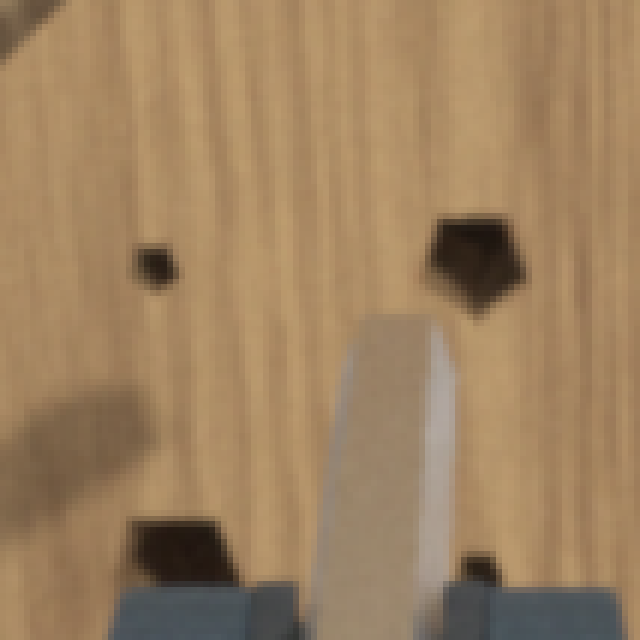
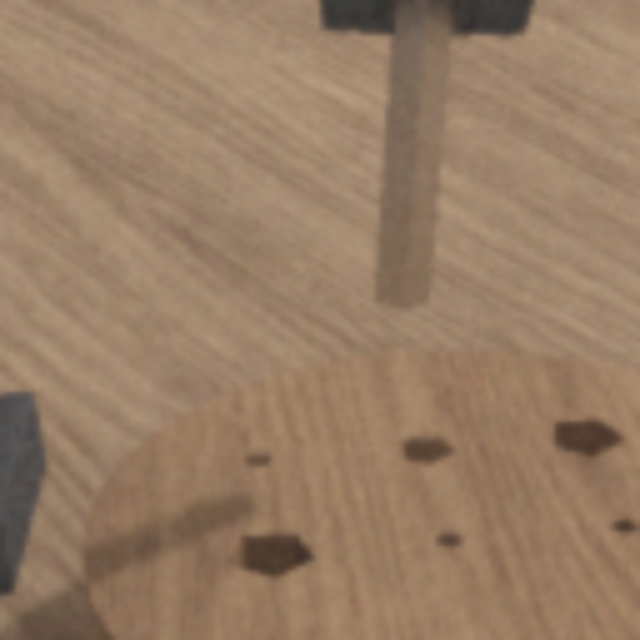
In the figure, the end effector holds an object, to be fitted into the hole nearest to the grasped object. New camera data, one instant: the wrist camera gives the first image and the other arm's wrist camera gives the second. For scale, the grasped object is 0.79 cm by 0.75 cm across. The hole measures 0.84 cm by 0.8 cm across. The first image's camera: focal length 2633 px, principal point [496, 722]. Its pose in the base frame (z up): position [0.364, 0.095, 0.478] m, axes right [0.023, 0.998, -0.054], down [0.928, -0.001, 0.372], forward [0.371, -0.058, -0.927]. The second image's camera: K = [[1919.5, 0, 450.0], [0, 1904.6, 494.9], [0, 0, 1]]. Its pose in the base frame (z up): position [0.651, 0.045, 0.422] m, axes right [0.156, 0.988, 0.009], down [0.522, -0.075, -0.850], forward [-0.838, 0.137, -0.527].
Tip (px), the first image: [397, 360]
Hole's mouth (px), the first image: [471, 264]
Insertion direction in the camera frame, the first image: [0.05, -0.37, 0.93]
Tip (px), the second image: [401, 295]
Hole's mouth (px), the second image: [423, 448]
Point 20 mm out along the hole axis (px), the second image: [423, 329]
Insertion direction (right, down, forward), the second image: [-0.01, 0.85, 0.53]
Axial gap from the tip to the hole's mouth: 26.2 mm
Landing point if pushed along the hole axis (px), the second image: [402, 453]
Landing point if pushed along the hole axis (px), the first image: [427, 278]
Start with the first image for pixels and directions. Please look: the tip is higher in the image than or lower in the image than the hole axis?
Lower
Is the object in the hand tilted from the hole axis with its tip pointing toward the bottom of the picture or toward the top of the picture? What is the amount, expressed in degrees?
Up, 6°
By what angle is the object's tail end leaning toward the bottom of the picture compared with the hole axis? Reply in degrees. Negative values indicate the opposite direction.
6
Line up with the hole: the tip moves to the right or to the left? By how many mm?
Right, 3.4 mm
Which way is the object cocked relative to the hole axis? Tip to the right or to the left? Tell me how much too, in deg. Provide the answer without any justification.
Left, 3°
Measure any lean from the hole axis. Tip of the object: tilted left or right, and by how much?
Left by 3°
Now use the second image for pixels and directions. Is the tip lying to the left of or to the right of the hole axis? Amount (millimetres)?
Left, 3.2 mm
